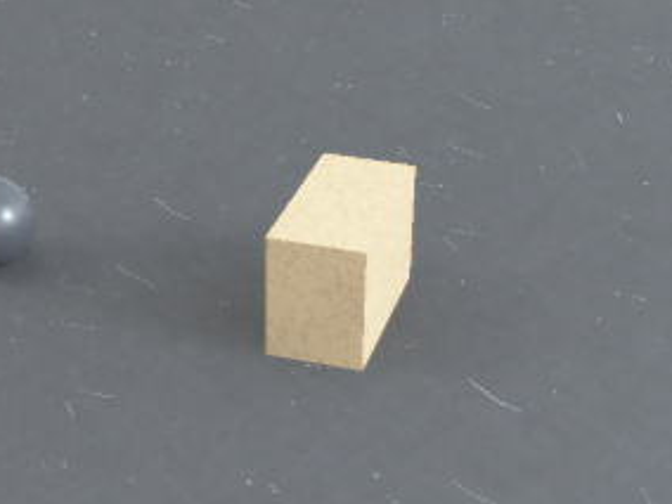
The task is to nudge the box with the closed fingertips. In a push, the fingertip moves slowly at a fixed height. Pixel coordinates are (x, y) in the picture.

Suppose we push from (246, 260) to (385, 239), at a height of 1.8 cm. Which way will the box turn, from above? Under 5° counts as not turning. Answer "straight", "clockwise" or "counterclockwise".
clockwise
